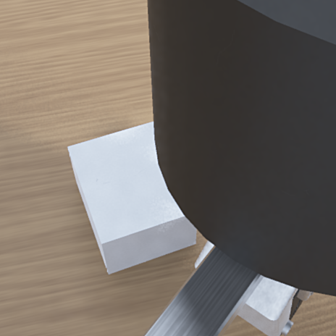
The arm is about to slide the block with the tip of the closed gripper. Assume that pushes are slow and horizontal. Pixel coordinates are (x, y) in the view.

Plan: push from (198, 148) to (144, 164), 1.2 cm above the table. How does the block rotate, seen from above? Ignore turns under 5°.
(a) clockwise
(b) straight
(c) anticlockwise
c
